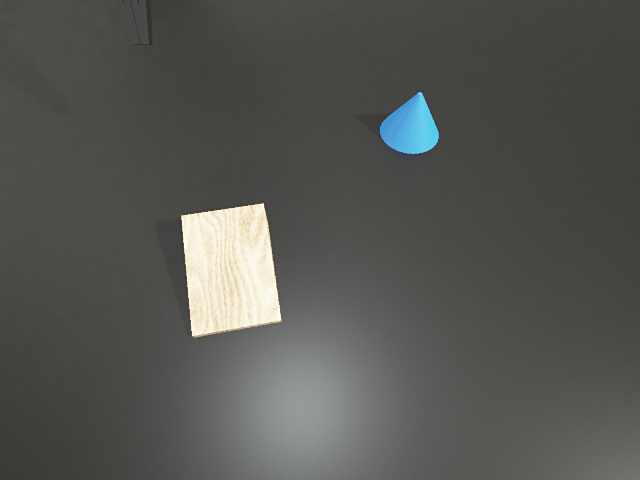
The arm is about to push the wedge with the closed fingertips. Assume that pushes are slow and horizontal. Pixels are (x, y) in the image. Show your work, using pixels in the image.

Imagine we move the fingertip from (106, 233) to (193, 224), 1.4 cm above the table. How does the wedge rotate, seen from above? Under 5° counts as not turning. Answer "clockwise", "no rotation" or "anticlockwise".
Center of mass: (230, 257)
Looking along the push, its line passes 2.0 cm left of the center of mass.
Pushing on the left turns it clockwise.
Answer: clockwise
